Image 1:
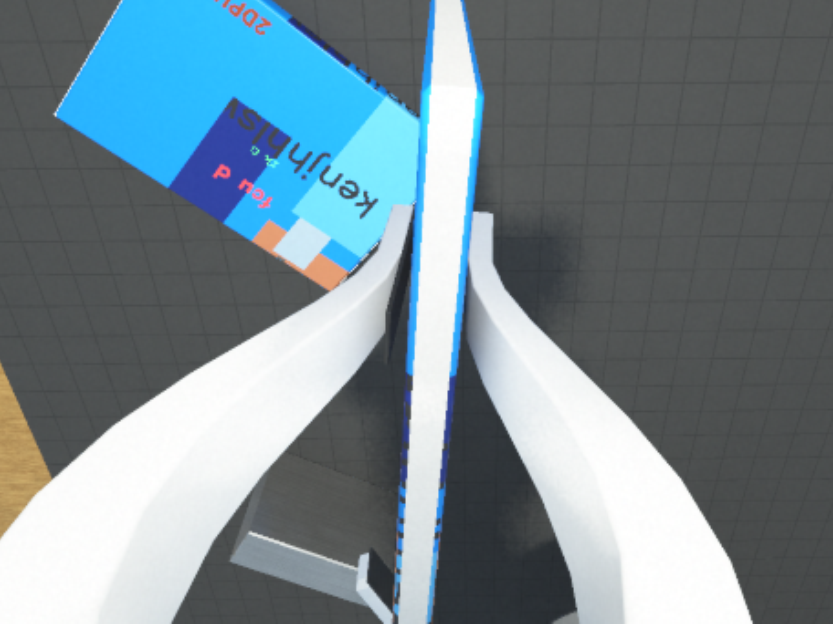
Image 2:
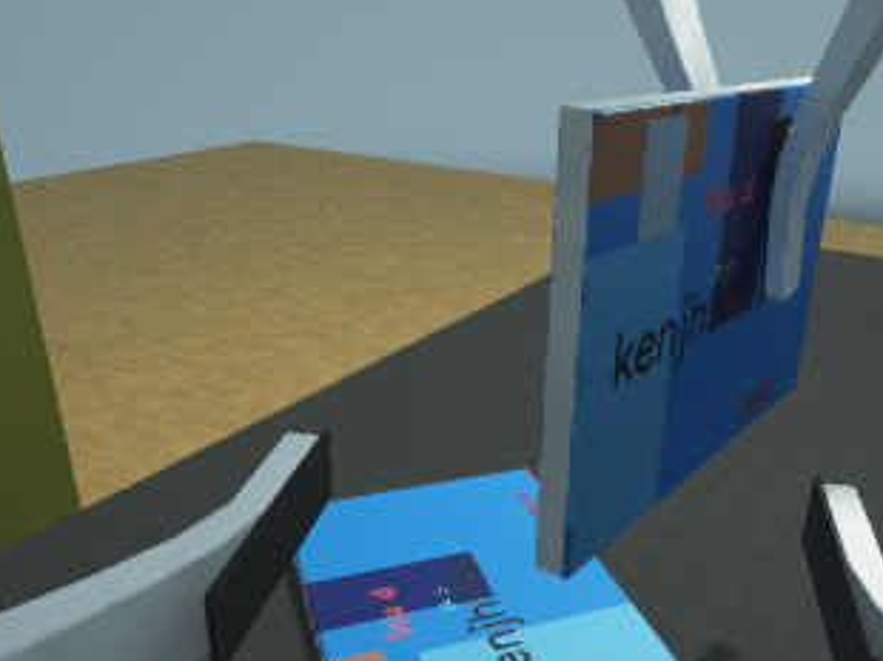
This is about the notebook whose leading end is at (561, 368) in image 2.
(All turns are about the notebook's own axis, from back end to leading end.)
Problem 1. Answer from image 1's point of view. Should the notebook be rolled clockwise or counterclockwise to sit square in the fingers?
clockwise

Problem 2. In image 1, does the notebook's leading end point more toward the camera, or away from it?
away

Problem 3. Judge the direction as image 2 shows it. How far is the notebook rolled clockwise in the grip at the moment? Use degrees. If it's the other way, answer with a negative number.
5

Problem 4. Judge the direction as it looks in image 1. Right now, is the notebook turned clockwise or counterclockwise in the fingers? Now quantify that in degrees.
5° counterclockwise

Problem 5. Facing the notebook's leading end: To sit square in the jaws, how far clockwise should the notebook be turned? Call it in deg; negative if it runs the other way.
-5
